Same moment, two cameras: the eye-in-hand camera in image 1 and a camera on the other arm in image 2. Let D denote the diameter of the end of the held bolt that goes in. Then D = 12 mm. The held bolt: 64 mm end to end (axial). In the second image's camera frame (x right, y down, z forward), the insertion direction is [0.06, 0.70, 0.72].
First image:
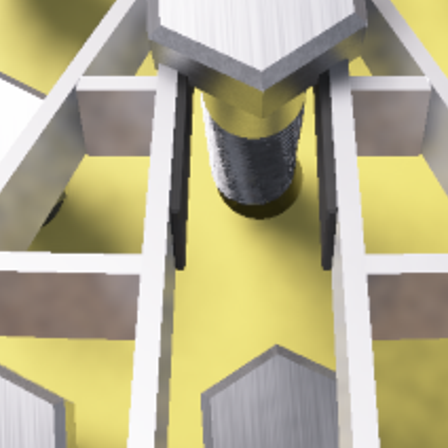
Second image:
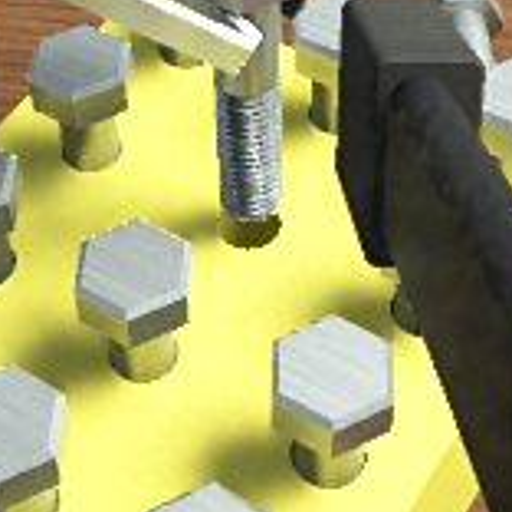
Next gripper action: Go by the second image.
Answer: Move the held bolt 0.5 mm to the left and 0.7 mm nearer to the camera. Then guide it straight in.
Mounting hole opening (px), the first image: [259, 176]
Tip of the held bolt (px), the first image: [253, 165]
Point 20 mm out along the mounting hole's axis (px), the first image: [260, 137]
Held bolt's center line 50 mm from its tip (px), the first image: [253, 30]
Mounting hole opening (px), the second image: [248, 224]
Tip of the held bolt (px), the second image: [250, 199]
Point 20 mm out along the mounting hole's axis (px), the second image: [246, 153]
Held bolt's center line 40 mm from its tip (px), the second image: [246, 42]
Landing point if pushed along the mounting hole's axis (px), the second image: [251, 221]
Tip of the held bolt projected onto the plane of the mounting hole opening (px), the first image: [253, 177]
